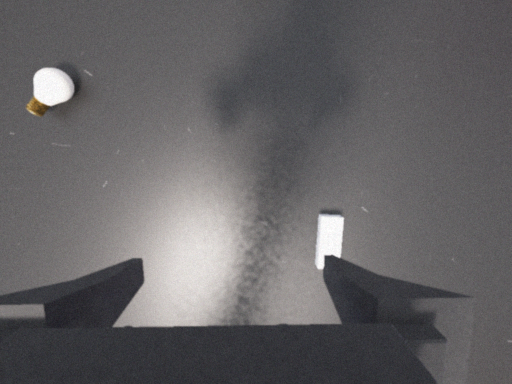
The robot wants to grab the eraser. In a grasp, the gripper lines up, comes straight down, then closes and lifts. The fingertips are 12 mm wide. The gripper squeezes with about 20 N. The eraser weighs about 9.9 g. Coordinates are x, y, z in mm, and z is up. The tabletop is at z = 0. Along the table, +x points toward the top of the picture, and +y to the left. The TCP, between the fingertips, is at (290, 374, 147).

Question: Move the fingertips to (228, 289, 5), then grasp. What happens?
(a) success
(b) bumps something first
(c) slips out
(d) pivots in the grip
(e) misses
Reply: a

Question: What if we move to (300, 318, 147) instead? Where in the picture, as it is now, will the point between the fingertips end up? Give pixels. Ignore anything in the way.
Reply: (364, 246)

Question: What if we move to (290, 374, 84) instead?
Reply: (242, 227)

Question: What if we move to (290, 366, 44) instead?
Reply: (255, 214)

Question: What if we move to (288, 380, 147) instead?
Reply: (219, 271)
